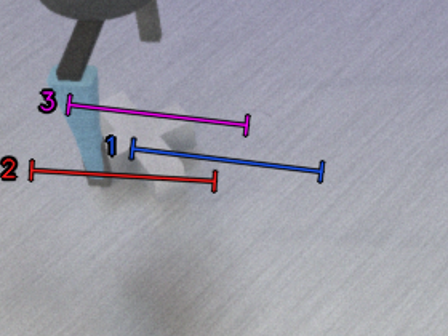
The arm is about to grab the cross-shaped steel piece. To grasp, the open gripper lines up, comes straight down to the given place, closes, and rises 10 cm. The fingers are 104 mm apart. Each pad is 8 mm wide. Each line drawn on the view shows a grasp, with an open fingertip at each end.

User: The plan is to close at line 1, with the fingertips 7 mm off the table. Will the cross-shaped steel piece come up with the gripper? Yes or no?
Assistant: No
